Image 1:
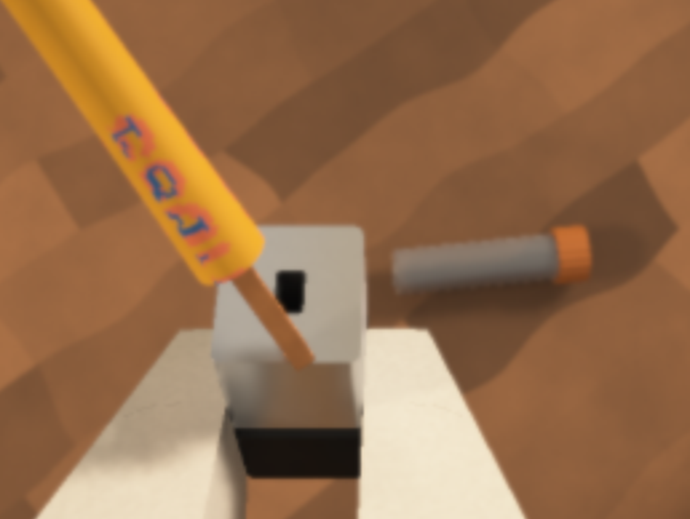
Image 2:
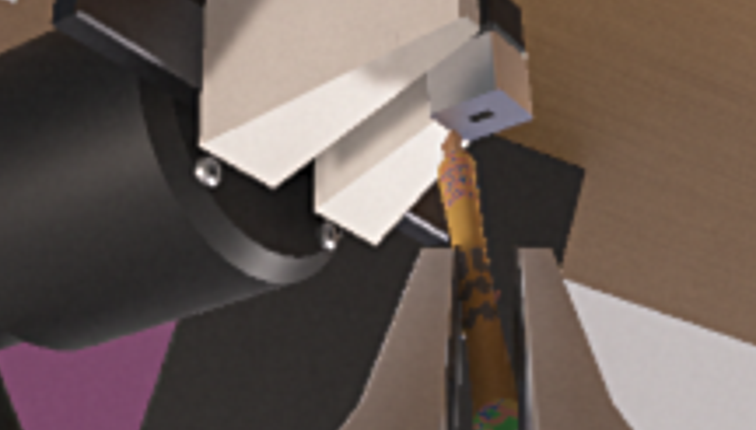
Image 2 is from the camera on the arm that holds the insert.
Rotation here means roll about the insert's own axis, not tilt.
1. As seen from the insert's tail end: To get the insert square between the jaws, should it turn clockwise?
no

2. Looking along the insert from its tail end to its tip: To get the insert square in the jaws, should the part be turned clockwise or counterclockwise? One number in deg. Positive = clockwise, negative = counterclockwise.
-30
